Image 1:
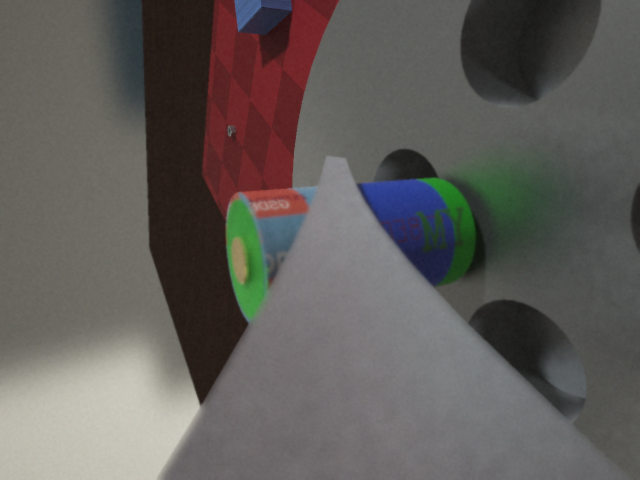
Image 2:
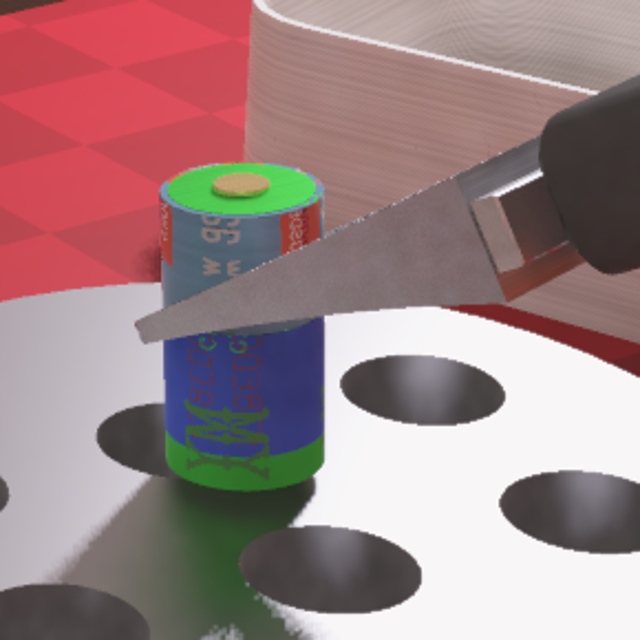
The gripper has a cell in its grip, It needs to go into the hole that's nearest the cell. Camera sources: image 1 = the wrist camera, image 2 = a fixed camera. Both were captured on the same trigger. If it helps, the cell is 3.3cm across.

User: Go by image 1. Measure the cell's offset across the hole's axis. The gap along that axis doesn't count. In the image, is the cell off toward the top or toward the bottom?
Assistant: Bottom
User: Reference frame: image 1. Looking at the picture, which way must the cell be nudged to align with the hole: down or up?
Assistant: Up
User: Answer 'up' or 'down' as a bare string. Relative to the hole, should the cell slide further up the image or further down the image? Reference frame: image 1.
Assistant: up
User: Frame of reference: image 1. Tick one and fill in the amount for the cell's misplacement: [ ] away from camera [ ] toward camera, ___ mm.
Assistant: Toward camera, 15 mm
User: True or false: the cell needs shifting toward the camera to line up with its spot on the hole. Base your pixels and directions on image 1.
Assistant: False
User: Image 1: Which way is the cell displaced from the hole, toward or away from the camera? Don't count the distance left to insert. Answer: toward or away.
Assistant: toward
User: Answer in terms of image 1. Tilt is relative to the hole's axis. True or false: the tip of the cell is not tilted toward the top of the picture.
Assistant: True
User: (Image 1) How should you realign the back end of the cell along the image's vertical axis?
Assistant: Tilt it down
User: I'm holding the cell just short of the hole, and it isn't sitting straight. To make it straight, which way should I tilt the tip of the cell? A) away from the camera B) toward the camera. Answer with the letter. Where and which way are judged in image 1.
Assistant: A
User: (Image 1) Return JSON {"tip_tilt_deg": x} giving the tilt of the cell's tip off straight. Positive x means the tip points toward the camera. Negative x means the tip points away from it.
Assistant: {"tip_tilt_deg": 3.6}
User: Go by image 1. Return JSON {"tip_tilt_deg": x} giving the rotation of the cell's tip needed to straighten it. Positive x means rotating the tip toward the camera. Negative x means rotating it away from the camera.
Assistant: {"tip_tilt_deg": -3.6}
